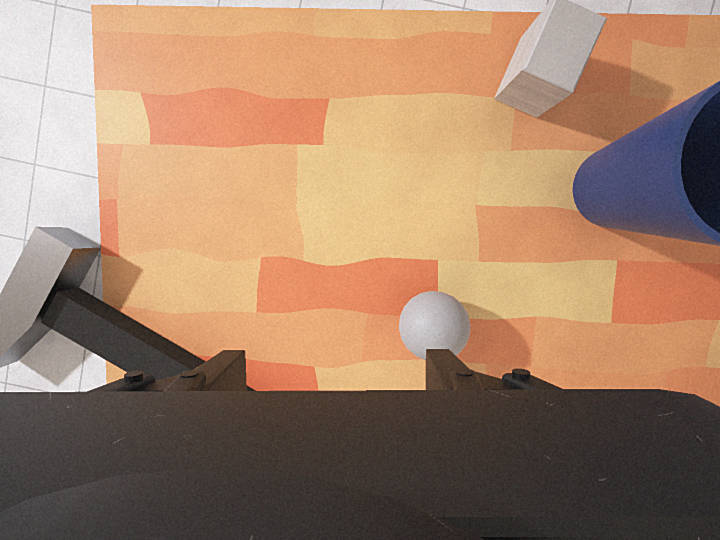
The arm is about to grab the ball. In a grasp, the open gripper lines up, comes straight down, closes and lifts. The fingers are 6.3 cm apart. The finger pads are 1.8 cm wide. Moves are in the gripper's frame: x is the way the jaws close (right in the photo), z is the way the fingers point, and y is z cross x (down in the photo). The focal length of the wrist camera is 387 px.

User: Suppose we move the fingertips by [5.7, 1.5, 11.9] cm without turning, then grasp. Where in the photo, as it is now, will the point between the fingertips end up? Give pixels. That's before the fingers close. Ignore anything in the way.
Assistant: [435, 331]

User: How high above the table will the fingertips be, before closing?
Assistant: 1.8 cm

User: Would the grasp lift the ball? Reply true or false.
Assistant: true

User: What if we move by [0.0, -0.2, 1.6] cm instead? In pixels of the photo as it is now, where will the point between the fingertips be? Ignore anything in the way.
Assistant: [338, 353]
